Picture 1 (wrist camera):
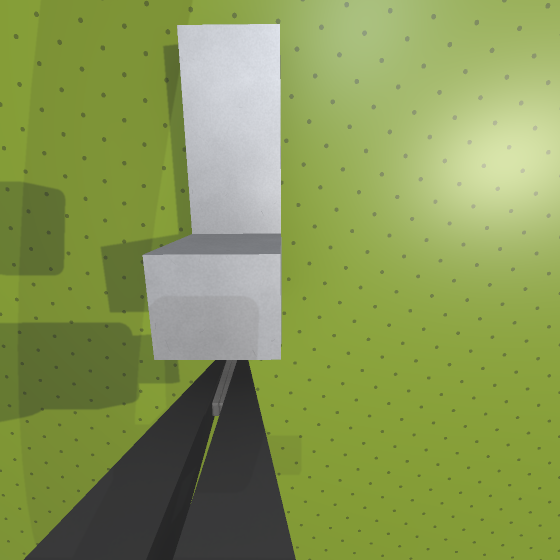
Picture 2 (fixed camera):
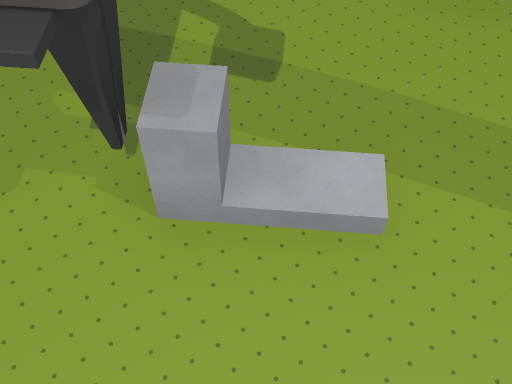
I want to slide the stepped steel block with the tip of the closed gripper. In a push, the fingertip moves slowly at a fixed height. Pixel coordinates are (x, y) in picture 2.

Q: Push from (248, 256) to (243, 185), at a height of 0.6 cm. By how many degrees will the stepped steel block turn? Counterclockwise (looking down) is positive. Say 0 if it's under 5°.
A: 13
